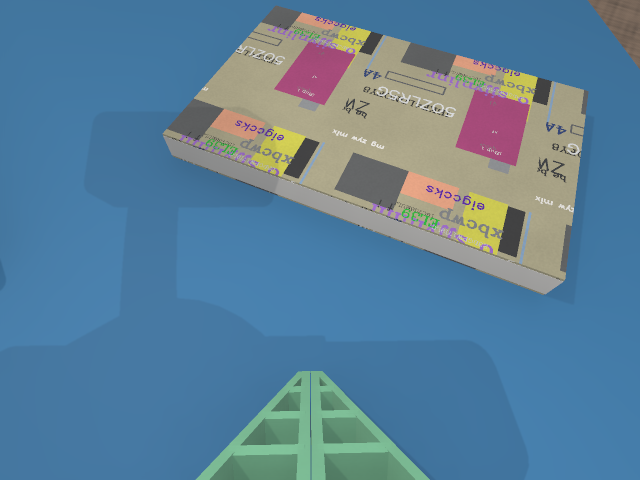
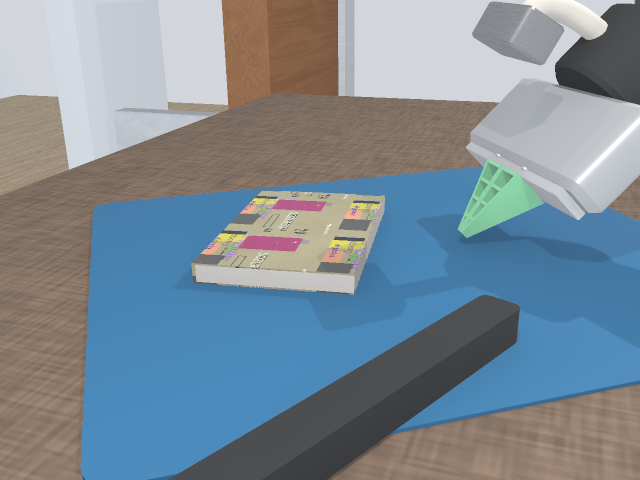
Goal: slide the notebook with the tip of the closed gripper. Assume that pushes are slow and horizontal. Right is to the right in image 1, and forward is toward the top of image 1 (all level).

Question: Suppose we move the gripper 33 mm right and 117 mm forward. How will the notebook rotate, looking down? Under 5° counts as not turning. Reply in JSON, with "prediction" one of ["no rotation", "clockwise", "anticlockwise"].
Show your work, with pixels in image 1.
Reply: The push goes from (310, 379) to (390, 90).
In image 1, it goes mostly up.
The center of mass is at (384, 123).
The push's line passes through the center of mass.
Pushing up, through the center of mass, slides it with almost no turn.
Answer: {"prediction": "no rotation"}
